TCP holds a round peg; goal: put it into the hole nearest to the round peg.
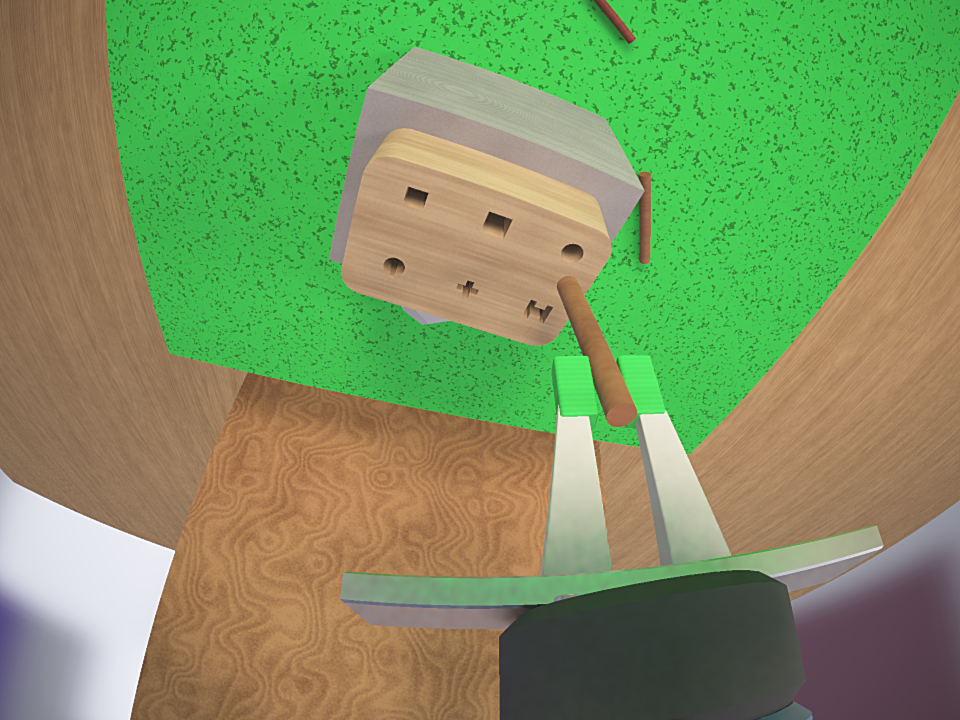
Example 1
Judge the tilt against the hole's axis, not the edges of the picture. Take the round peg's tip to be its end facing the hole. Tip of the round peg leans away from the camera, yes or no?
Yes
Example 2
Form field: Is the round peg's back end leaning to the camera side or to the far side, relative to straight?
The back end leans 9° to the camera side.
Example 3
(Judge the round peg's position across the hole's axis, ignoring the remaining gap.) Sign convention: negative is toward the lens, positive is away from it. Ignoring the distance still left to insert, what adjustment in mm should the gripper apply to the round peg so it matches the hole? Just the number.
-4.2
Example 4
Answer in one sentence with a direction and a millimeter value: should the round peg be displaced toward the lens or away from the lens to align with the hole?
It should be displaced 4.2 mm toward the lens.
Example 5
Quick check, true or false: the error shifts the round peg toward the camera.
False
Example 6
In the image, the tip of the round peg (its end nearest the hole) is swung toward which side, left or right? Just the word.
left
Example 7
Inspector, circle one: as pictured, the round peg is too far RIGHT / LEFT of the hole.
Left
